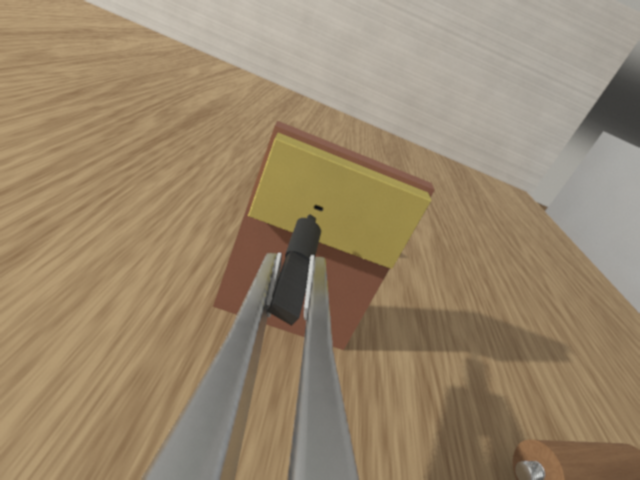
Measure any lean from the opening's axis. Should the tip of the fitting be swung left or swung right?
It should be swung left.

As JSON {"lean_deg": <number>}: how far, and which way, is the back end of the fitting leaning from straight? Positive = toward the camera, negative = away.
{"lean_deg": -6}

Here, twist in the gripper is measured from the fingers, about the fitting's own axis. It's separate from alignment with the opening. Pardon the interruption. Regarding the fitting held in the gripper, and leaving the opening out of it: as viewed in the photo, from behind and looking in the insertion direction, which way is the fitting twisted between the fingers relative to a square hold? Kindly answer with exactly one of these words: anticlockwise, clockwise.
clockwise

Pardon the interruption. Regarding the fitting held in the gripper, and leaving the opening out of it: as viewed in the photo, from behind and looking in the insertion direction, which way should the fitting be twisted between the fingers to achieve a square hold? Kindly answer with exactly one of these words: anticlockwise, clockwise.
anticlockwise

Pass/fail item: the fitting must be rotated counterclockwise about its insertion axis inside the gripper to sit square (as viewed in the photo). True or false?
True

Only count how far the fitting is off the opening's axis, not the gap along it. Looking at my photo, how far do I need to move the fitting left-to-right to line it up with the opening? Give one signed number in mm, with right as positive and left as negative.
+2.5 mm
